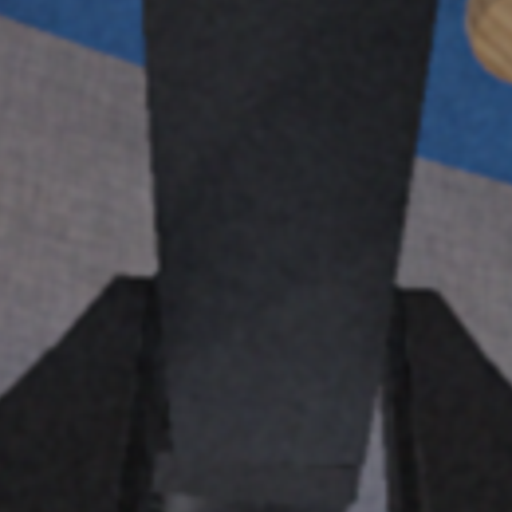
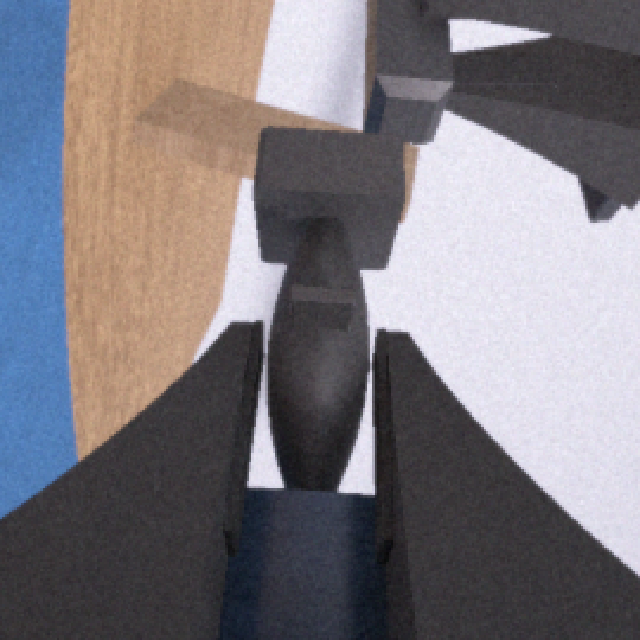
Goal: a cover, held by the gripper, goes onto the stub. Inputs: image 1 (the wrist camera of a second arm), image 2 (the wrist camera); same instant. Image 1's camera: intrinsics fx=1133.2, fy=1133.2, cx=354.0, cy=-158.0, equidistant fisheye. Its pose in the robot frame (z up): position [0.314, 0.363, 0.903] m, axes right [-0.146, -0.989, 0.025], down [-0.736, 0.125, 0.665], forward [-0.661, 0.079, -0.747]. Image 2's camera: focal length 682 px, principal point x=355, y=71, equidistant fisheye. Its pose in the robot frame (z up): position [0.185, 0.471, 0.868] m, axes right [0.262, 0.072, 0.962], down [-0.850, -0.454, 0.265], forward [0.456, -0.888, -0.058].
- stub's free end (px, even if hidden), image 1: x=271, y=417
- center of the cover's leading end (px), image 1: x=254, y=383
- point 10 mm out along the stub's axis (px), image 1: x=269, y=473
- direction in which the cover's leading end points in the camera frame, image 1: [0.07, -0.87, -0.49]
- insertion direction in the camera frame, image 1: [0.07, -0.87, -0.49]
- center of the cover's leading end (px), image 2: x=329, y=175
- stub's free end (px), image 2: x=406, y=121
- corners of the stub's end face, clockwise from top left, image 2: x=387, y=96, x=437, y=101, x=422, y=144, x=376, y=140
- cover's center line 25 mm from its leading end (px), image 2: x=318, y=362
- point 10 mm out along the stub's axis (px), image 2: x=406, y=182
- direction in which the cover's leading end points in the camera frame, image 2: [0.03, -0.77, 0.64]
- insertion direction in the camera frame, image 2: [0.03, -0.77, 0.64]
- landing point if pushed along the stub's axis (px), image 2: x=334, y=108
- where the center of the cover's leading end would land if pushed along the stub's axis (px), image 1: x=255, y=317
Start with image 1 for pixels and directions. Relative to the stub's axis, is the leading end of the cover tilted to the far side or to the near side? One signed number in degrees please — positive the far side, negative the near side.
0
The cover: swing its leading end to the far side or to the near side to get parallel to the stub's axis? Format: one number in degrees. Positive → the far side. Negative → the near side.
0
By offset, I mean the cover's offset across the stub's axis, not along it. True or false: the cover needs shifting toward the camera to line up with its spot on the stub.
True
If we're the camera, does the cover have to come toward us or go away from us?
toward us
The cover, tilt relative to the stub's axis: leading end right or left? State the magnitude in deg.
0°
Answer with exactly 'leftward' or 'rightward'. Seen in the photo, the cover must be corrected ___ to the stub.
rightward
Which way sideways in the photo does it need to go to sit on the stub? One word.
right
